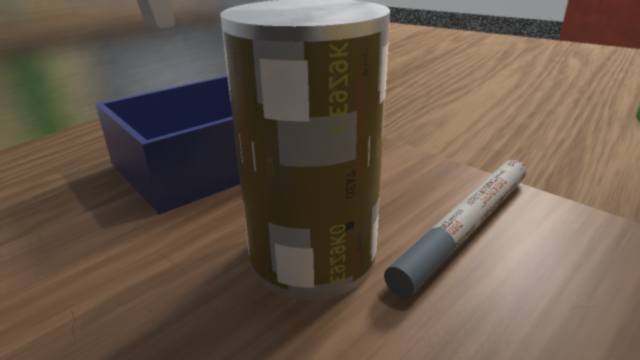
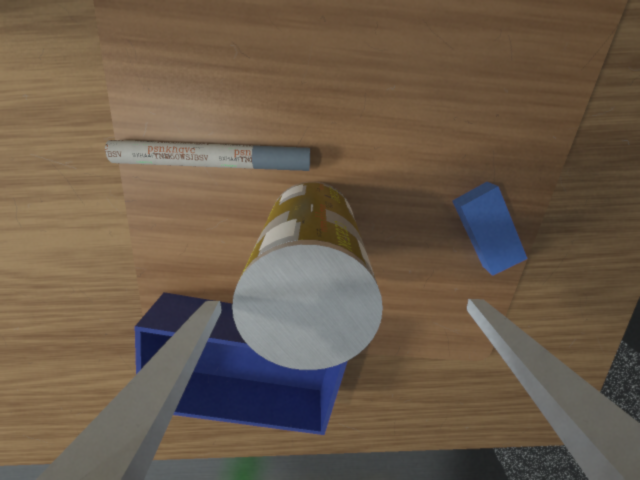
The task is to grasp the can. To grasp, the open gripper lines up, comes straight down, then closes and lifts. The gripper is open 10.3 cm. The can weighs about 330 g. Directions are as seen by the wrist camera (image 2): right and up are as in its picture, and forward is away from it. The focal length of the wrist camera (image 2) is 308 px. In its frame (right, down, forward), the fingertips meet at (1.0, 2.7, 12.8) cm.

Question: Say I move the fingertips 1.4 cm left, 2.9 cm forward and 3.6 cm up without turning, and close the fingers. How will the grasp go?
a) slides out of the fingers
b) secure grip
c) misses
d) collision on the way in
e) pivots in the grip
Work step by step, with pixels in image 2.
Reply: Open fingertips: (211, 223) and (412, 222)
Their height above the table: 8.6 cm
Way in: clear.
The fingers overlap it by 3.6 cm from their tips.
They meet a corner or a slope.
That's too steep for friction to hold.
Answer: a

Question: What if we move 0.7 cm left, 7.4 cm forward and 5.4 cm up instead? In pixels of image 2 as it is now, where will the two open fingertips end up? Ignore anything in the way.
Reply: (247, 199) and (403, 198)

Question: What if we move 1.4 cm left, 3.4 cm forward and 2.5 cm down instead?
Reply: (213, 340) and (409, 338)
